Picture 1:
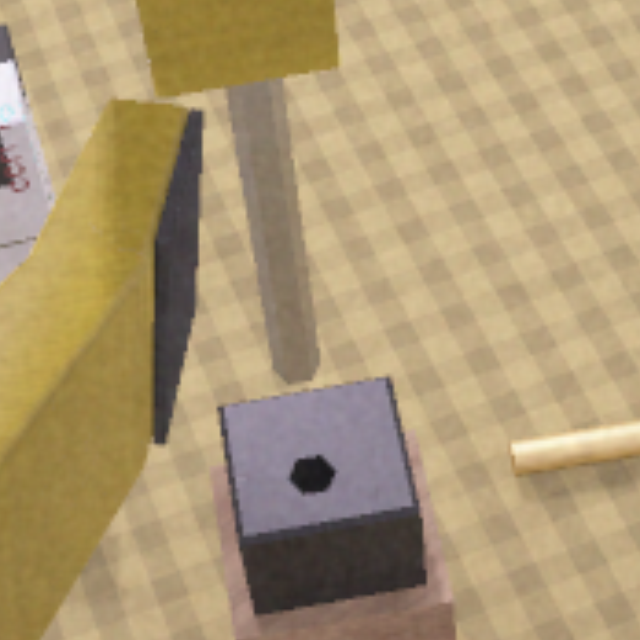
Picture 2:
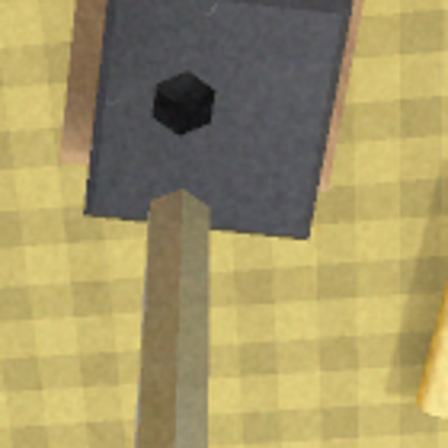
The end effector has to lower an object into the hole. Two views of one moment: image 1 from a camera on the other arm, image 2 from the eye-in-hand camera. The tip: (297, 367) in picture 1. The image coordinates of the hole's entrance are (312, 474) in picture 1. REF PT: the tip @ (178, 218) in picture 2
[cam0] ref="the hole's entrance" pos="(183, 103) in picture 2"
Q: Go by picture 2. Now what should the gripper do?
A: It's lined up and straight, so push it straight in.

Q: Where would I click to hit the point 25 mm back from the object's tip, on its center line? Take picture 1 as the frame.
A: (279, 252)

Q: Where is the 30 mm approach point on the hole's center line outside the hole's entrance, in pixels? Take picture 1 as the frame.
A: (293, 356)

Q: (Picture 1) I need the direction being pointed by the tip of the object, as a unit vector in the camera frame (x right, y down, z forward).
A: [0.06, 0.59, 0.80]

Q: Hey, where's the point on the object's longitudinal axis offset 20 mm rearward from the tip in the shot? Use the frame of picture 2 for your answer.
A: (175, 315)

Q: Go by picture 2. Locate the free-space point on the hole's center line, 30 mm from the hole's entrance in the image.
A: (179, 227)

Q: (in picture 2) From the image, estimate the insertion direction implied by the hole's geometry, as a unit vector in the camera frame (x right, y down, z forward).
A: [0.07, -0.64, 0.76]

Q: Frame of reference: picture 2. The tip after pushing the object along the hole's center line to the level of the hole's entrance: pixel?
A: (181, 105)

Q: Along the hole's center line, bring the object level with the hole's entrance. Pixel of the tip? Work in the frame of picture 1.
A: (314, 475)

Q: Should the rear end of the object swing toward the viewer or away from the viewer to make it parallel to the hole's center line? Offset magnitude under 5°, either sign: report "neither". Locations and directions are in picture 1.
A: neither

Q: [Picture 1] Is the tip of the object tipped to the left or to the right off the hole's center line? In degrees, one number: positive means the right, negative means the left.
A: 0
